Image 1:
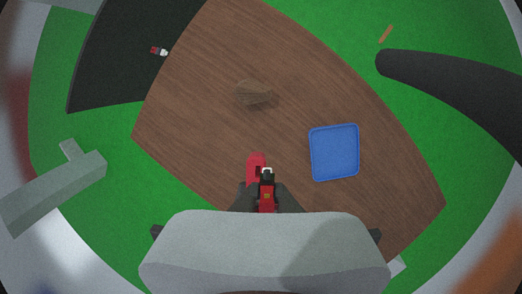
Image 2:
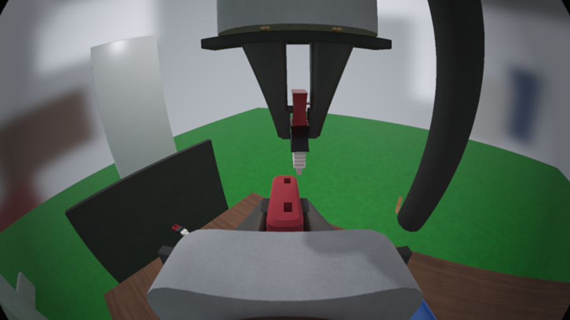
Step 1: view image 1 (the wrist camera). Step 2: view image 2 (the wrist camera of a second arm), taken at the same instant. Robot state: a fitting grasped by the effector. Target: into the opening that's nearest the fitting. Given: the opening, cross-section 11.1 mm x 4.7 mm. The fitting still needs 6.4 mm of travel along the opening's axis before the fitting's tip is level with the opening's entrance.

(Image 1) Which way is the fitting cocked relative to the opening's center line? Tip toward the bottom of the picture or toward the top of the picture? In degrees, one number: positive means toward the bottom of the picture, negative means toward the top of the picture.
-13

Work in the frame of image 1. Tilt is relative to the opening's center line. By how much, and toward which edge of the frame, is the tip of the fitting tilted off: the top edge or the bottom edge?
13° toward the top edge
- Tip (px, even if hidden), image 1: (267, 172)
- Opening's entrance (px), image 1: (257, 171)
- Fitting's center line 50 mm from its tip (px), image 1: (266, 208)
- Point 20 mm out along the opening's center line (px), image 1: (257, 177)
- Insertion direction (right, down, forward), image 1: [0.01, -0.09, 1.00]
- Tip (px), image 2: (298, 171)
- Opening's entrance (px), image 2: (287, 180)
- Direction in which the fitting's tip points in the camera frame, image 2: [0.02, 0.89, 0.46]
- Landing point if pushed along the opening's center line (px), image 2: (298, 180)
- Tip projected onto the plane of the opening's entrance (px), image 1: (266, 171)

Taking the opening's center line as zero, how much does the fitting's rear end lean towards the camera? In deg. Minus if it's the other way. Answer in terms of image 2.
+13

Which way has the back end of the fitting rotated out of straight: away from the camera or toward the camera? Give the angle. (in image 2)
Toward the camera, 13°
